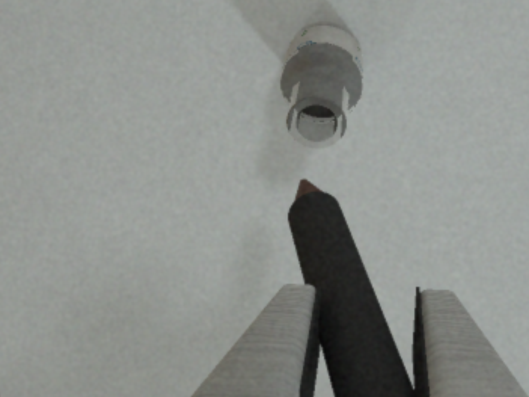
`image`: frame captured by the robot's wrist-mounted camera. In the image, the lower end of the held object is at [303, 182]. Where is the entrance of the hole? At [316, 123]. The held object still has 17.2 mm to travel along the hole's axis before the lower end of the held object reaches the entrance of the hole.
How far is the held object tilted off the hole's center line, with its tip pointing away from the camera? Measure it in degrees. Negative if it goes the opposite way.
+5
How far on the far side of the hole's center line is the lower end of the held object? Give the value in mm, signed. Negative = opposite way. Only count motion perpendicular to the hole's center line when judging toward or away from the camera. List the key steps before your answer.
Tip at [303, 182], hole at [316, 123]
Gap along the axis ≈ 17.2 mm
Pushed straight in, it lands at [308, 149]
Its miss has a component of 26.7 px away from the camera
Scale that way ≈ 3.0 px/mm
Offset = 26.7 / 3.0 = 8.9 mm
=> +8.9
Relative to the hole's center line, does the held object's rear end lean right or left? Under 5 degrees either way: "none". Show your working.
Tip at [303, 182]
50 mm back along its center line: [344, 304]
If it were straight, that would be at [284, 319]
The difference has a component of 57.5 px right
At about 4.93 px/mm, that's 57.5 / 4.93 = 11.7 mm
Its rear end leans asin(11.7 / 50) = 14° that way, so its tip points left
=> Right
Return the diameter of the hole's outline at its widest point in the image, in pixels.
42 px
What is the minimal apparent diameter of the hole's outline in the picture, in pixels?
36 px
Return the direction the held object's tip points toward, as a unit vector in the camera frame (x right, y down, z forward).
[-0.25, -0.42, 0.87]
